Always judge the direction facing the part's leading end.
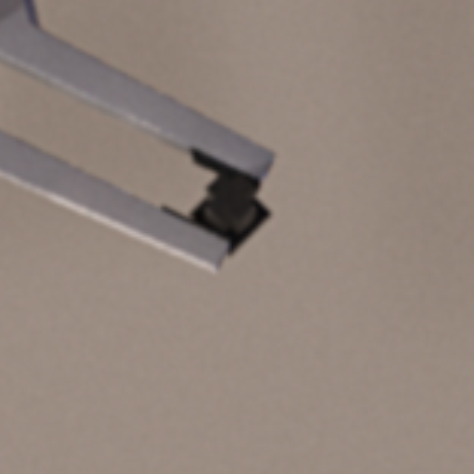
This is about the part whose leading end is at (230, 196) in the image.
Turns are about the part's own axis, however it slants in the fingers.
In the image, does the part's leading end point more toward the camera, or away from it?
toward
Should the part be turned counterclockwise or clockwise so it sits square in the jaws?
counterclockwise
